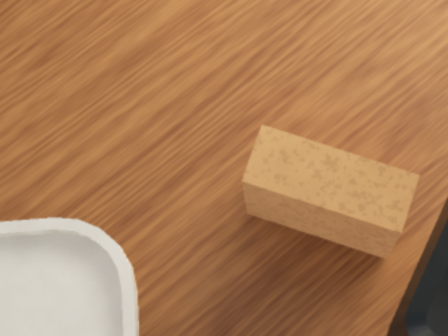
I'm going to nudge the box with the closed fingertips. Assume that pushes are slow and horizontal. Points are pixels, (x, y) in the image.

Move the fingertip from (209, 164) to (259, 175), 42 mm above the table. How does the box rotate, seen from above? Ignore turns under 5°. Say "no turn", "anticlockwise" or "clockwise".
no turn
